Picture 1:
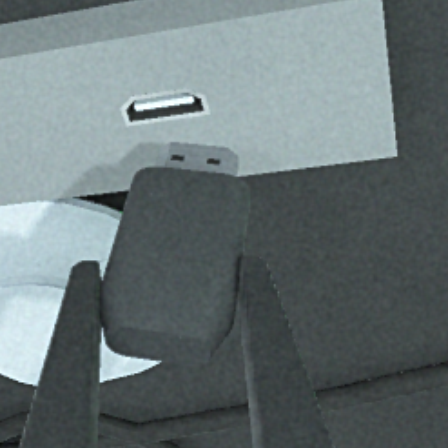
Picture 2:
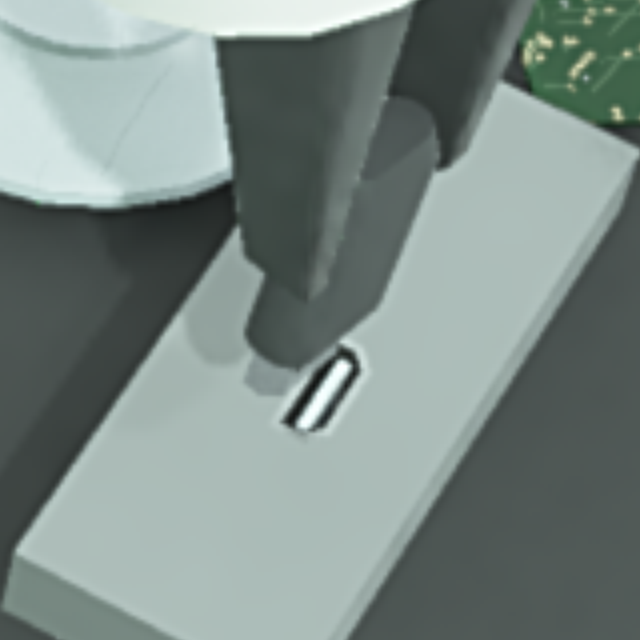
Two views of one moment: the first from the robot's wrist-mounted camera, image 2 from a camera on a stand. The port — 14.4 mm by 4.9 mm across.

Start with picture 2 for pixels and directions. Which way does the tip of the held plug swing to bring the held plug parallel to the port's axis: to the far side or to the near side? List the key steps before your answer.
If it were straight, the held plug would be seen about 37° from end-on
It's seen about 41° from end-on
Its rear end leans 41 - 37 = 4° to the far side, so its tip points to the near side
Final answer: far side
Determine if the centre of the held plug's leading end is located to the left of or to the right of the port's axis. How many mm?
4.3 mm left
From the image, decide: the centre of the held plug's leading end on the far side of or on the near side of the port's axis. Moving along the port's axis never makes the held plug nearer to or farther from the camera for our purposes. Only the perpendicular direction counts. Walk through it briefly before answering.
Picture 2: tip at [294, 364], port at [325, 390]
Picture 1: tip at [199, 153], port at [163, 106]
Let g be the gap along the axis, d the offset away from picture 2's camera, and s the offset to the right in picture 2
s ≈ -4.3 mm
In picture 2 it looks 1.9 mm out along the axis: 0.59 g + 0.81 d = 1.9
In picture 1 it looks 7.2 mm across the axis (right is positive): -0.83 d - 0.55 s = 7.2
Solving: g = 11.2 mm, d = -5.8 mm
Final answer: near side
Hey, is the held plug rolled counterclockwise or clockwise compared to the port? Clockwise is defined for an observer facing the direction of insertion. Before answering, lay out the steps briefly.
Across its tip, its midline runs from [279, 352] to [308, 376]
Matched to the port, that would run from [277, 355] to [311, 373]
So it's rolled about 13° clockwise
Final answer: clockwise
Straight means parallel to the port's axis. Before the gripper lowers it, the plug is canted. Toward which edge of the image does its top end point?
Right
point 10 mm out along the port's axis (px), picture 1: [159, 142]
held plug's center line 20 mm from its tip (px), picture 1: [180, 236]
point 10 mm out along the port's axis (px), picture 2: [339, 342]
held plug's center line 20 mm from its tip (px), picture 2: [336, 256]
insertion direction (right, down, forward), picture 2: [-0.03, 0.57, 0.82]
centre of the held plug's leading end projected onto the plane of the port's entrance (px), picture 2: [278, 418]
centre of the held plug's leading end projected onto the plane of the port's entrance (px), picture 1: [201, 112]
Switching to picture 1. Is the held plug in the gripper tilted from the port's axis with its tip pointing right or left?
right
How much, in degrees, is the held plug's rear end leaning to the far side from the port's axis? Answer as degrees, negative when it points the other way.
0
